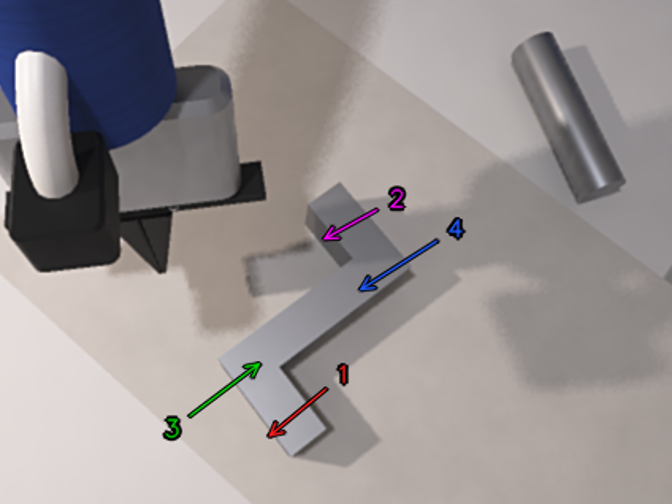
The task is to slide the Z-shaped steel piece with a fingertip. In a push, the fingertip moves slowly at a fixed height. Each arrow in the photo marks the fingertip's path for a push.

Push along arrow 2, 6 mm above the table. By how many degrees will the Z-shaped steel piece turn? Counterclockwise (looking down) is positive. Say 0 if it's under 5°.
11
